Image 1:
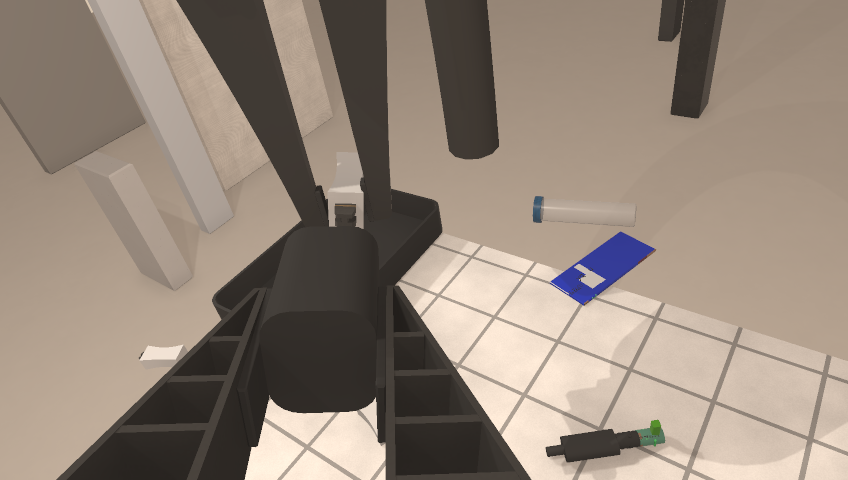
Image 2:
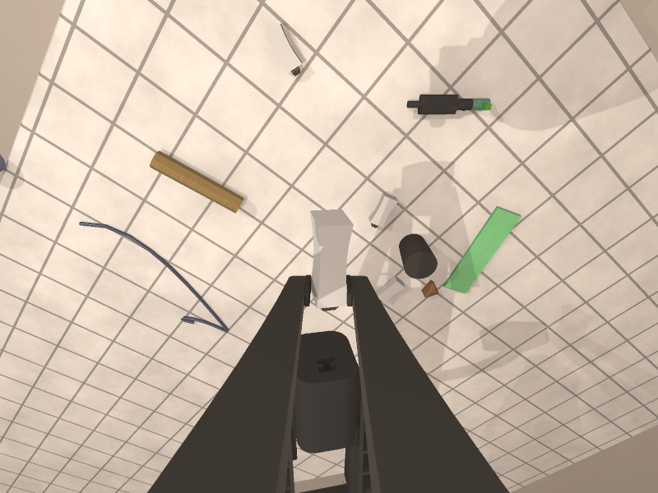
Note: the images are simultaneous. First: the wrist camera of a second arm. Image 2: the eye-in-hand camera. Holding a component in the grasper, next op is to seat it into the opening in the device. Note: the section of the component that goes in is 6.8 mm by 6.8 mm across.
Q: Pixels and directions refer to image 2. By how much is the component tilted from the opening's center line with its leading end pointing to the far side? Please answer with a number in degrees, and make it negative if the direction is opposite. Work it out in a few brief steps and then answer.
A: If it were straight, the component would be seen about 57° from end-on
It's seen about 55° from end-on
Its back end leans 57 - 55 = 2° to the near side, so its leading end points to the far side
=> +2
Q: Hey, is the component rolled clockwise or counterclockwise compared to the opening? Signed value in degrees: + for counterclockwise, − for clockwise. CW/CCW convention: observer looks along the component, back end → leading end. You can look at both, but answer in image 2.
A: +2
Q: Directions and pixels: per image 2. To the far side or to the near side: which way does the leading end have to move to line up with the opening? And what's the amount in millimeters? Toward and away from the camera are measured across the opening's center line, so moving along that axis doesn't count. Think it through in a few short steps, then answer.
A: Image 2: leading end at [327, 307], opening at [326, 364]
Image 1: leading end at [344, 220], opening at [334, 254]
Let g be the gap along the axis, d the offset away from image 2's camera, and s the offset to the right in image 2
s ≈ 0.4 mm
In image 2 it looks 20.9 mm out along the axis: 0.74 g + 0.67 d = 20.9
In image 1 it looks 11.2 mm out along the axis: 0.54 g - 0.79 d + 0.3 s = 11.2
Solving: g = 25.3 mm, d = 3.3 mm
=> near side, 3.3 mm
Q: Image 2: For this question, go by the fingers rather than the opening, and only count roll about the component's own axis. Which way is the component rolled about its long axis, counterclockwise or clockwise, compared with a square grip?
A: counterclockwise
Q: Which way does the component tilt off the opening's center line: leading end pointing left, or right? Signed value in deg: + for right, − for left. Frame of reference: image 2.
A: -2
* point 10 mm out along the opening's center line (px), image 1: [337, 236]
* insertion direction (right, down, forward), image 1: [0.05, 0.51, -0.86]
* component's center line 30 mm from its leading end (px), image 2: [330, 234]
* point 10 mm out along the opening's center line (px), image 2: [326, 344]
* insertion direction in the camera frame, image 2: [0.00, 0.91, 0.40]
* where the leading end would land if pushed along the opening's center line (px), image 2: [327, 359]
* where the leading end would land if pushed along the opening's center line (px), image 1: [339, 263]
